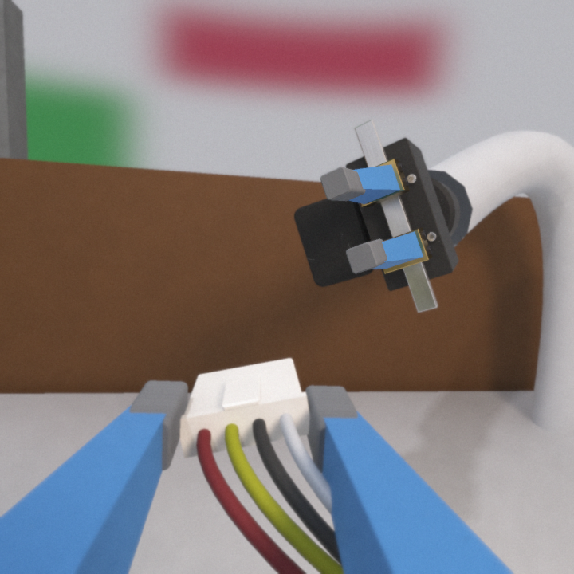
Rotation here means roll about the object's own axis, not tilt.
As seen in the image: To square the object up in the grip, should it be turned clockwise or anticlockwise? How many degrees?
13 deg clockwise

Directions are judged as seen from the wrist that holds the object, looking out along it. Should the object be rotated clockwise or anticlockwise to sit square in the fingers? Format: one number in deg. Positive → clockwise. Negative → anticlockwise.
+13

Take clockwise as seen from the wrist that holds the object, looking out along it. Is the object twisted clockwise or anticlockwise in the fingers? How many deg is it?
13 deg anticlockwise
